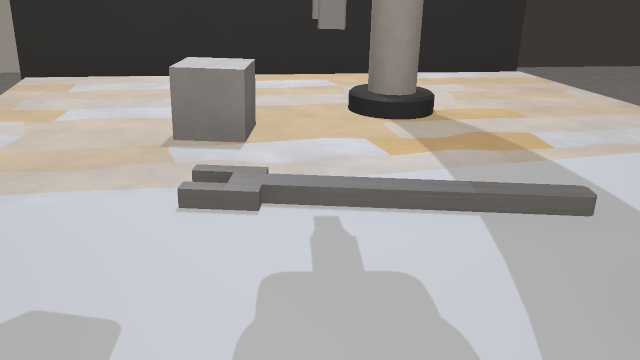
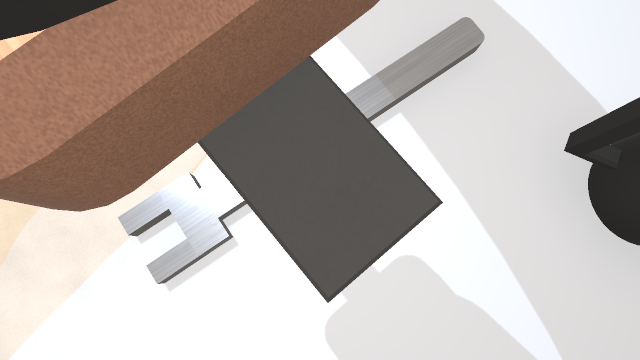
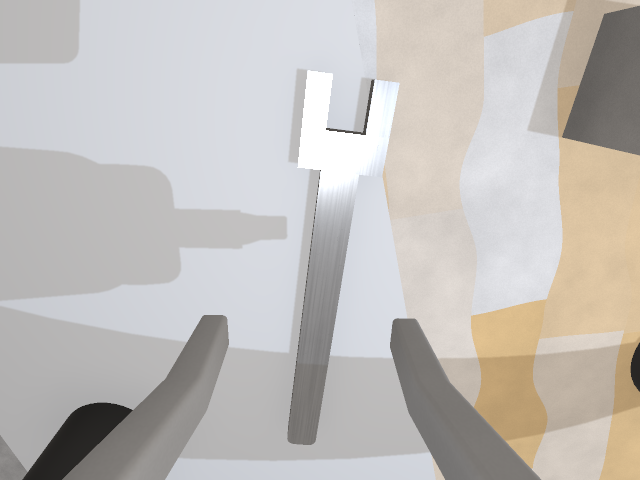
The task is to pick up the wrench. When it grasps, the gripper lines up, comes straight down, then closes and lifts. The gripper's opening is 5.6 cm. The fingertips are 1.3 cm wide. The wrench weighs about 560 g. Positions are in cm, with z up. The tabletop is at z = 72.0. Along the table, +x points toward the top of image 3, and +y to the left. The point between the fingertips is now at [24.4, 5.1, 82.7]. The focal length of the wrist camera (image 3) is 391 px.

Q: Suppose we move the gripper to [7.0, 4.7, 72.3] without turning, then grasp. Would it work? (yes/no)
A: no
